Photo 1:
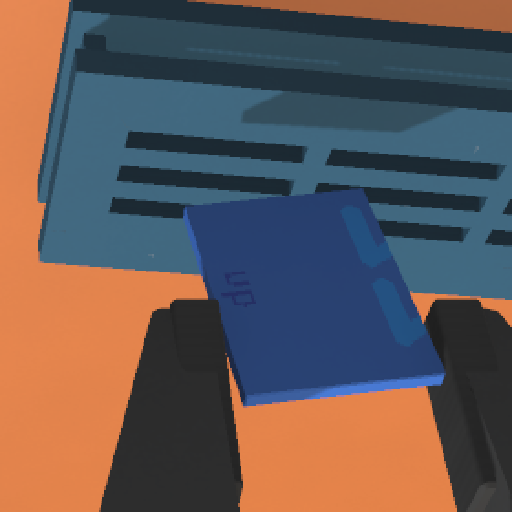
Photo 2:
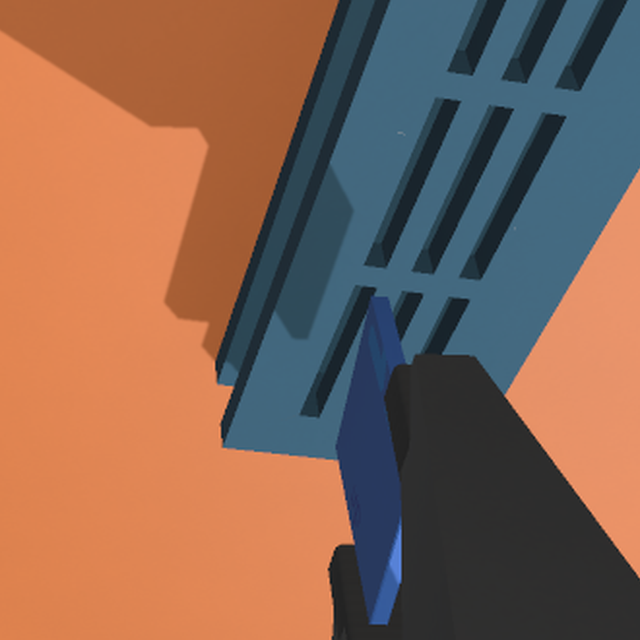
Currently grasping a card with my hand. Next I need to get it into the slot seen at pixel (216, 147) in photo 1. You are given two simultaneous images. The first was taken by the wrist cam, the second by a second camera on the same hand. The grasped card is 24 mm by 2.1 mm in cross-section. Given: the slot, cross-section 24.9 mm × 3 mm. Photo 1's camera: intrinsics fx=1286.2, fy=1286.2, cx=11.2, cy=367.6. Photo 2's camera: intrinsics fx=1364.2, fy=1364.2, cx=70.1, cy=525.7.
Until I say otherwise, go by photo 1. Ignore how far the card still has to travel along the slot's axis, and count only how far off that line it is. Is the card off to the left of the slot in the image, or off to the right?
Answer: It's off to the right.
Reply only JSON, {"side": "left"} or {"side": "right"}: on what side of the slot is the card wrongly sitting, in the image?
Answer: {"side": "right"}
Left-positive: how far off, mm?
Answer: -6.1 mm
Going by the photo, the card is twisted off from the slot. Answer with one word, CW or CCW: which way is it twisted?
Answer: CCW
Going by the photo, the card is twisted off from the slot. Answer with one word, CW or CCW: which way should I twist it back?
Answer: CW
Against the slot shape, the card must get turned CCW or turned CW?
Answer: CW
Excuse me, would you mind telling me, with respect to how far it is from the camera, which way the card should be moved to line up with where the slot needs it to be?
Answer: Nearer the camera
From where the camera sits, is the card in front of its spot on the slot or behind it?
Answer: behind
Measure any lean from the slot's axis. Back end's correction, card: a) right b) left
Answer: b
